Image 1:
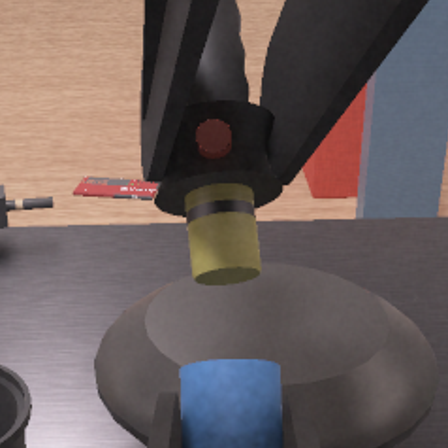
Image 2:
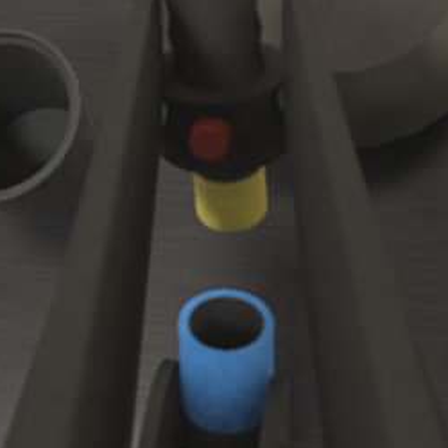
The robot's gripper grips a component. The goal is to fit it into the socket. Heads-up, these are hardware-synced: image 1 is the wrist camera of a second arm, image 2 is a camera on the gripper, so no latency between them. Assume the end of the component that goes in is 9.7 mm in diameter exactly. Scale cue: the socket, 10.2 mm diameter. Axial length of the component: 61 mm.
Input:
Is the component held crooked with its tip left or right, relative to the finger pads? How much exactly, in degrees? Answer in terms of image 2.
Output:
right, 4°
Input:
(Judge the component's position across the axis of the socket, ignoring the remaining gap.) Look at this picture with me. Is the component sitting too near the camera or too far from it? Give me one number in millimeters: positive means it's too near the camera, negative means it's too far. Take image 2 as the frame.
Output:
-5.6 mm
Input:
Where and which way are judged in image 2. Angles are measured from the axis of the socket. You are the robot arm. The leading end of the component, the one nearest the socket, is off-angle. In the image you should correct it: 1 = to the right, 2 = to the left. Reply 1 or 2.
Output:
2
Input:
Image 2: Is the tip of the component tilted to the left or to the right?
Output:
The tip is tilted to the right.
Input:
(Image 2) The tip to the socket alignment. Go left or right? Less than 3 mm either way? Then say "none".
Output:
none
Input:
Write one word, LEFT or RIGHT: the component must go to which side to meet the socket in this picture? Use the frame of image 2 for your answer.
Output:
LEFT
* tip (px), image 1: [227, 276]
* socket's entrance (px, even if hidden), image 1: [229, 368]
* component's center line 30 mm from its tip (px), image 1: [205, 77]
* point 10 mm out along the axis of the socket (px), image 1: [227, 294]
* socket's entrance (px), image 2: [225, 322]
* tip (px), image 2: [232, 210]
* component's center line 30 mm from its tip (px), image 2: [213, 12]
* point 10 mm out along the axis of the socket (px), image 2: [225, 261]
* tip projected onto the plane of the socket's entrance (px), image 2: [233, 294]
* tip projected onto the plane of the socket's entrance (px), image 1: [230, 376]
